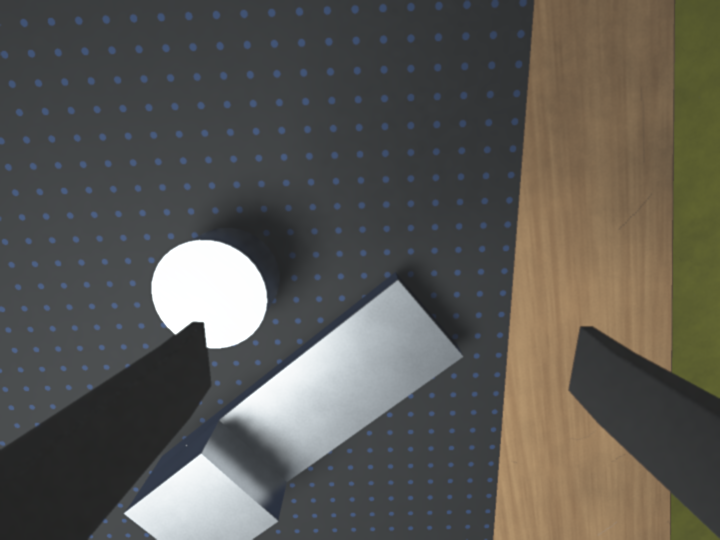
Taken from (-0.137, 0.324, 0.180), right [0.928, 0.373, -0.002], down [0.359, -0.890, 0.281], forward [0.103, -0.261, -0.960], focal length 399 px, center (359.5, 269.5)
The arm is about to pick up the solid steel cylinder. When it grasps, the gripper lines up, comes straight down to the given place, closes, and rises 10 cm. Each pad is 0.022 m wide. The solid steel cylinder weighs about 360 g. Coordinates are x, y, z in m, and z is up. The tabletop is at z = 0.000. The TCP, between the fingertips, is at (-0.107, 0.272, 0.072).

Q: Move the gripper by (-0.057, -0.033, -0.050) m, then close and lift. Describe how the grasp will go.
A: It's held firmly, and lifts cleanly.

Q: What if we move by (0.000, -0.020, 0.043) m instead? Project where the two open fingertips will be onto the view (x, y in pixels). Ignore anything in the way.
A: (108, 533) and (627, 539)

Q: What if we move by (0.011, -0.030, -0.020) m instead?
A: (234, 406) and (531, 410)
